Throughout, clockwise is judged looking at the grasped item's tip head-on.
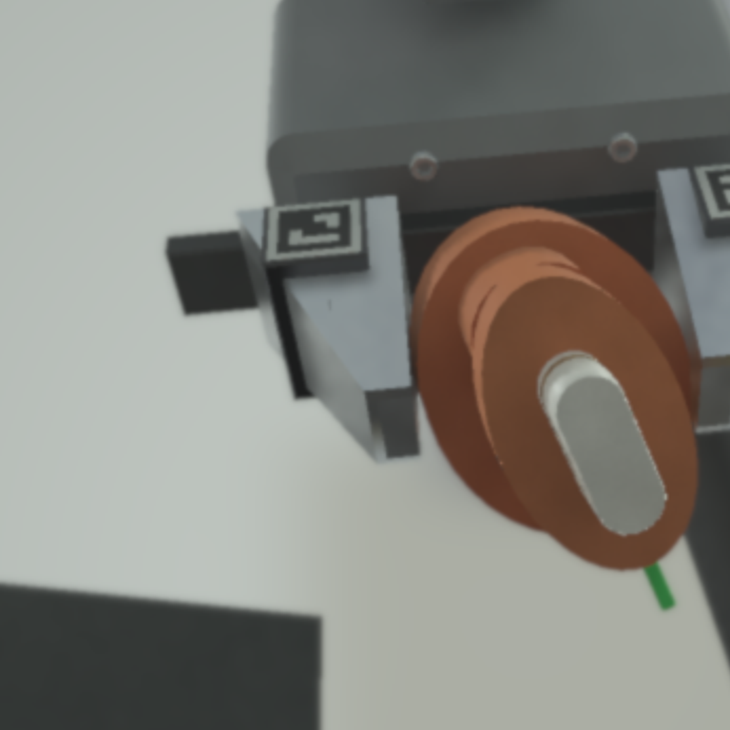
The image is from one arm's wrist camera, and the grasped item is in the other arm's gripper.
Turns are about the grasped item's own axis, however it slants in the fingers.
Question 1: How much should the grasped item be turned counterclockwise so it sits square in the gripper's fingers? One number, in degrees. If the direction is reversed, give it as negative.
-19.7
